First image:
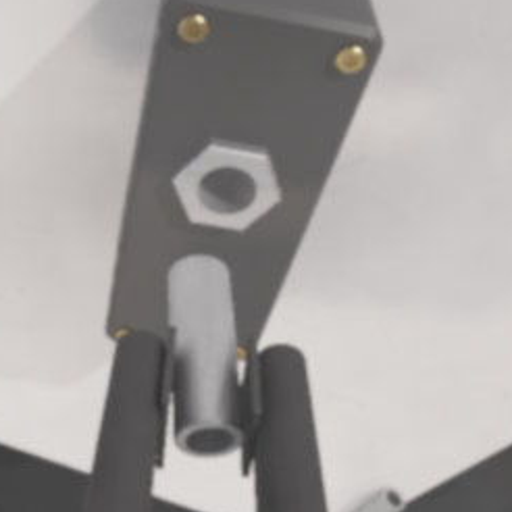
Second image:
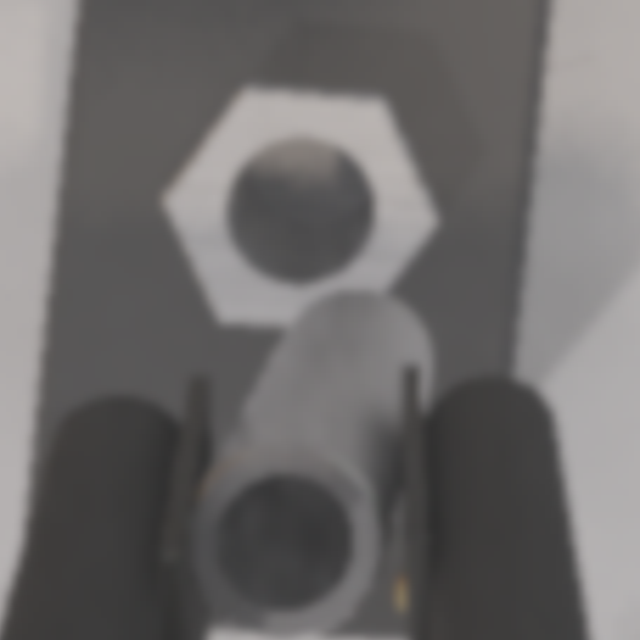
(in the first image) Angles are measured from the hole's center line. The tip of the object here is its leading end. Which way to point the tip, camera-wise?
Away from the camera.

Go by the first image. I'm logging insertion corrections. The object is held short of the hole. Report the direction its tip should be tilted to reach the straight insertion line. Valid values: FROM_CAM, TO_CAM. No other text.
FROM_CAM

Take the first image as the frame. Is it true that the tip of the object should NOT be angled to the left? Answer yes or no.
yes

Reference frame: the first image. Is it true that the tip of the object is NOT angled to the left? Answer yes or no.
no

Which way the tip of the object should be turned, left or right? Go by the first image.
It should be turned to the right.

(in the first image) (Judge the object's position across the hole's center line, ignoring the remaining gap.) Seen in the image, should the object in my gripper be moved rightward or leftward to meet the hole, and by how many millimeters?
Rightward, 5.0 mm

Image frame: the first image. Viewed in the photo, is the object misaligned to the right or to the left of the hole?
Left

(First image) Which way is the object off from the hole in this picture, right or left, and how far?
Left, 5.0 mm

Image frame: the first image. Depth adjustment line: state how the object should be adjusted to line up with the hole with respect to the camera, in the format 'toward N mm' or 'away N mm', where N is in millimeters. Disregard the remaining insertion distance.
away 4.2 mm
